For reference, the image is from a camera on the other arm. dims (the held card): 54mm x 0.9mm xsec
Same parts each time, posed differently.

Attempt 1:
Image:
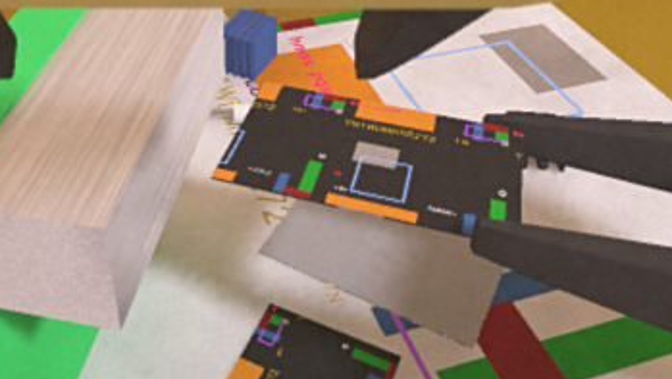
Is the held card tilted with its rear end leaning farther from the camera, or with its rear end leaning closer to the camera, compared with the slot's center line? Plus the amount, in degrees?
closer, 4 degrees

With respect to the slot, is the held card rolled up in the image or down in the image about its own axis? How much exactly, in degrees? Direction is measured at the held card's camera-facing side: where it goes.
up, 4 degrees

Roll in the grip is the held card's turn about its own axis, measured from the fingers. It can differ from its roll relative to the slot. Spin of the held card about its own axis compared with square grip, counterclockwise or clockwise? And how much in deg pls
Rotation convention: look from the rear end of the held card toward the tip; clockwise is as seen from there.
counterclockwise, 5 degrees

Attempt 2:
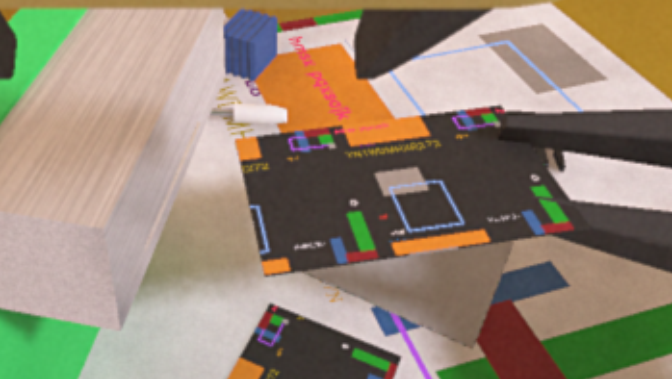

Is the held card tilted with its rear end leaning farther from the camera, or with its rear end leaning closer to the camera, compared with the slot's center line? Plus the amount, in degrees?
farther, 14 degrees

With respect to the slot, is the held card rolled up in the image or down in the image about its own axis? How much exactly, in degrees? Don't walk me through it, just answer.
up, 2 degrees

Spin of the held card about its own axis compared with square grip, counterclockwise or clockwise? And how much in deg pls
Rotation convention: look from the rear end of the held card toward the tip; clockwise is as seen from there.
clockwise, 25 degrees

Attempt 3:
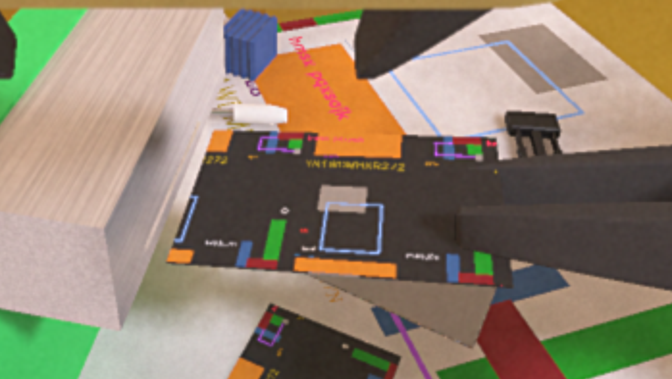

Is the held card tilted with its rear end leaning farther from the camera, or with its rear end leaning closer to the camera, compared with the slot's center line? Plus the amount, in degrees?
closer, 4 degrees

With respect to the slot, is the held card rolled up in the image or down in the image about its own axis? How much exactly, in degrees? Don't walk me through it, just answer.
0 degrees

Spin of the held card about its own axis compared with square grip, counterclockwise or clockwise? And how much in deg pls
counterclockwise, 20 degrees

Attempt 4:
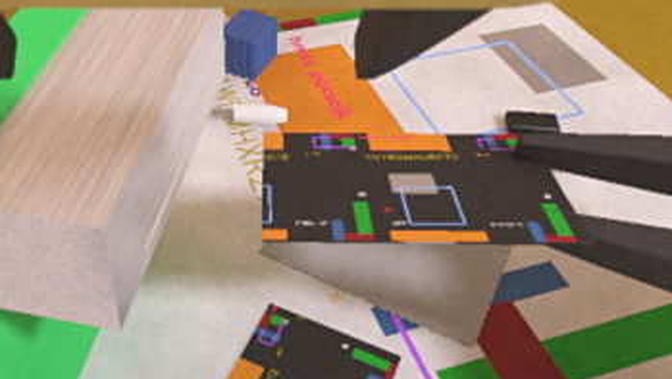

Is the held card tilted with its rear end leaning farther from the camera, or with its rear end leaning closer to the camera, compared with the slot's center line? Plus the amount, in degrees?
farther, 8 degrees

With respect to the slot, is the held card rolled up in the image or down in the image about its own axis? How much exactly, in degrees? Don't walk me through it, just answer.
up, 9 degrees

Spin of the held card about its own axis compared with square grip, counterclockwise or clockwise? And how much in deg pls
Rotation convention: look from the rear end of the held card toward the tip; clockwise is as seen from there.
clockwise, 24 degrees

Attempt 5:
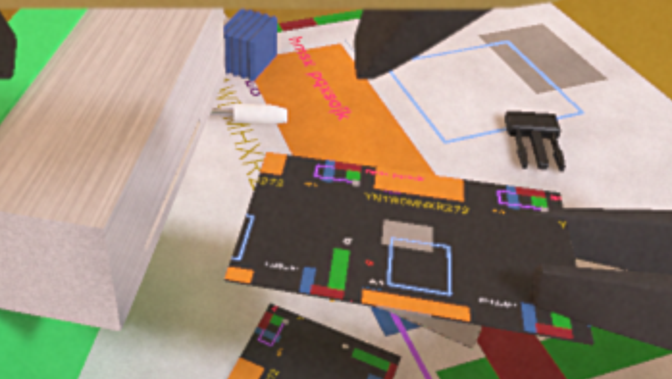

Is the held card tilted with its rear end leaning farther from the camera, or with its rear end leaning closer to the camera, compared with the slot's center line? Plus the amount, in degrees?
0 degrees

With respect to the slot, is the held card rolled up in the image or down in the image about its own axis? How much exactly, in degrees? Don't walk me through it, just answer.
up, 6 degrees

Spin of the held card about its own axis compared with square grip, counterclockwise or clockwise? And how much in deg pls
counterclockwise, 17 degrees

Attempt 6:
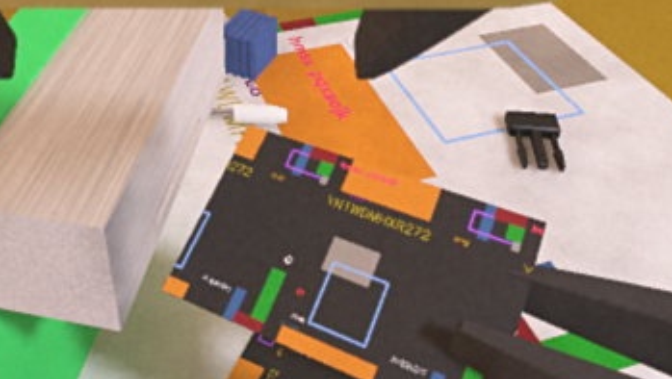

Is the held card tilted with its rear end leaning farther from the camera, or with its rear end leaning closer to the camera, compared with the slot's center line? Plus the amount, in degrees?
closer, 11 degrees

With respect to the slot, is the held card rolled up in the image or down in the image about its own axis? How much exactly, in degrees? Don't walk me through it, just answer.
down, 21 degrees

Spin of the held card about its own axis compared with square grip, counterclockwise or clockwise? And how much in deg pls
counterclockwise, 26 degrees
